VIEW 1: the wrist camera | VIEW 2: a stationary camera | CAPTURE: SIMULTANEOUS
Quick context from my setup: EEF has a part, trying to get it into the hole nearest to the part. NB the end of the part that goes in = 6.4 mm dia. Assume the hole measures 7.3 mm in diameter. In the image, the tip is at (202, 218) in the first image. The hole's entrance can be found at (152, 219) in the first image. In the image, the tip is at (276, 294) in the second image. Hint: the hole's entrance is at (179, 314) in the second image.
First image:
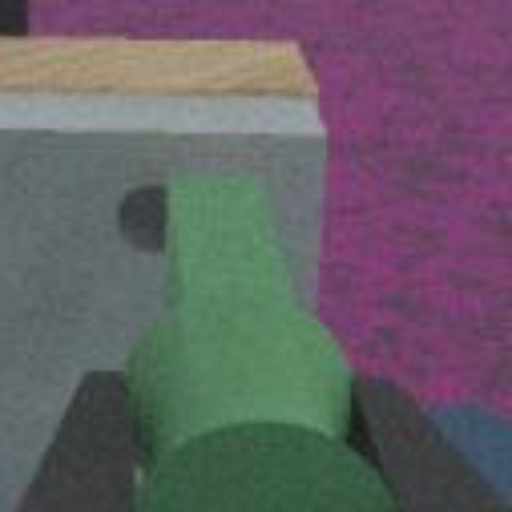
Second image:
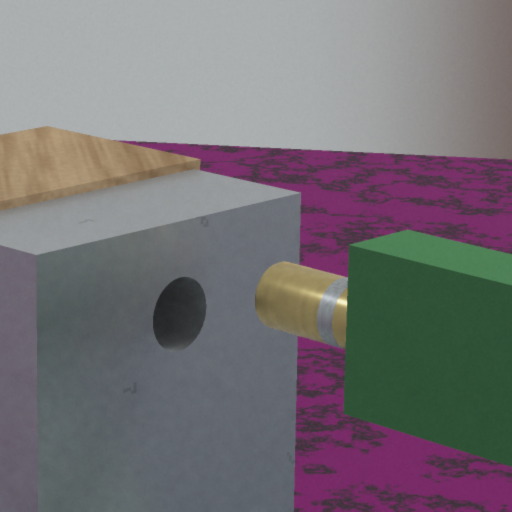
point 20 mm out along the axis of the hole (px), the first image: (160, 286)
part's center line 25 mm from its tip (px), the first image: (218, 310)
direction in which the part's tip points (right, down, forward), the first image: [0.05, -0.31, 0.95]
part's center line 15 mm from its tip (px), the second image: (399, 328)
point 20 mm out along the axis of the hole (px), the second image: (338, 359)
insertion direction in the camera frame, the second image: [-0.72, -0.18, 0.67]
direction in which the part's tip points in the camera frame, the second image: [-0.71, -0.19, 0.68]
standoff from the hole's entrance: 8.4 mm
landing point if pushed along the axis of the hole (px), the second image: (212, 277)
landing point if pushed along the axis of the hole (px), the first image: (197, 193)

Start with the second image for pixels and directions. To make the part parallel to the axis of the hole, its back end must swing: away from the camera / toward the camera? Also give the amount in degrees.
0°

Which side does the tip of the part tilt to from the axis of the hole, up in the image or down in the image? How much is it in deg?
0°

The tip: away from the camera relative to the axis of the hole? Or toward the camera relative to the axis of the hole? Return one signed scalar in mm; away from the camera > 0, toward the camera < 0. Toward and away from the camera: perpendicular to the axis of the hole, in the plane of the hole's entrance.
+3.1

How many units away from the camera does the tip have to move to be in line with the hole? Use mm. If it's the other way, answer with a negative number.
-3.1
